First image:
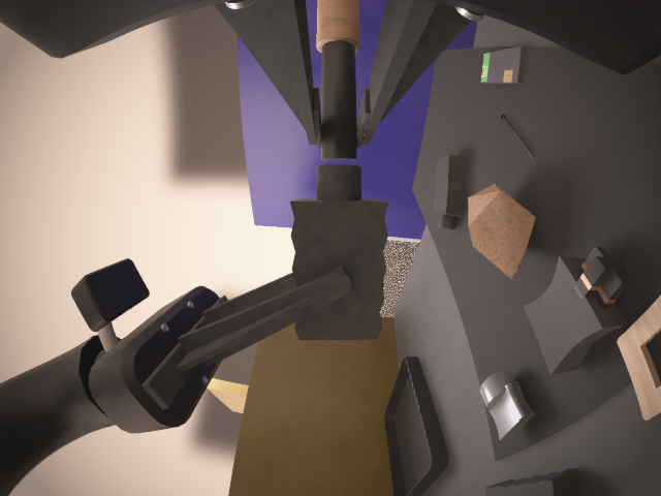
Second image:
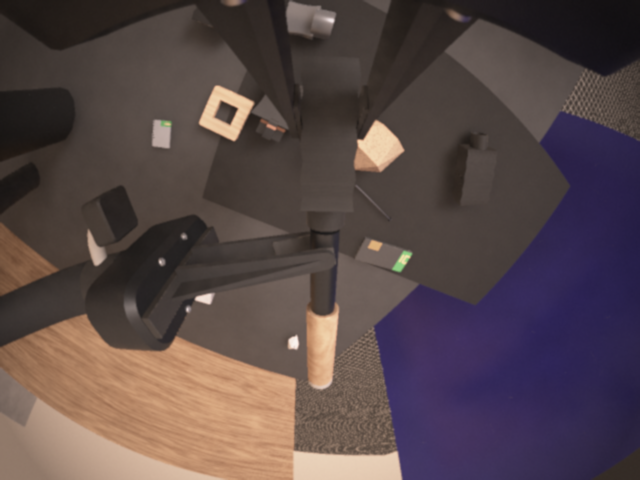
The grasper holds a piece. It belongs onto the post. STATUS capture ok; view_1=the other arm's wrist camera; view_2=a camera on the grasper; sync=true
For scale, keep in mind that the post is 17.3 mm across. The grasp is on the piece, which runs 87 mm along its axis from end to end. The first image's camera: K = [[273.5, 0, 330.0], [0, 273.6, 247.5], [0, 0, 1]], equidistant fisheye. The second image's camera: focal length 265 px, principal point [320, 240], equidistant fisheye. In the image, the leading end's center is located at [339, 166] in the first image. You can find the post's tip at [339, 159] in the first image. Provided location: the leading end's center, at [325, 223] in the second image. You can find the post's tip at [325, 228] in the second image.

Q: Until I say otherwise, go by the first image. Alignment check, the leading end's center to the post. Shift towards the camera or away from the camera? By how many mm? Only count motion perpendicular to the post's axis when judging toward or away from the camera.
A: 0 mm
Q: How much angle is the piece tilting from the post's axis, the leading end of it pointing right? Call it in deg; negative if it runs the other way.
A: 0.0
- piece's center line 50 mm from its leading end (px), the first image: [338, 266]
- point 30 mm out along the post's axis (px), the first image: [338, 220]
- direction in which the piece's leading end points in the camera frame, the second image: [-0.02, 0.88, 0.48]
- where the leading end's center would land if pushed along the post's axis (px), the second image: [325, 228]
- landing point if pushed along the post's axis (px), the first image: [339, 159]
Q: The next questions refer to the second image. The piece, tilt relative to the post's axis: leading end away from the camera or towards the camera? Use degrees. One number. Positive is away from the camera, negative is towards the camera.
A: 0.0
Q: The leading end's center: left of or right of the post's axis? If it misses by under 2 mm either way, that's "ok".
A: ok
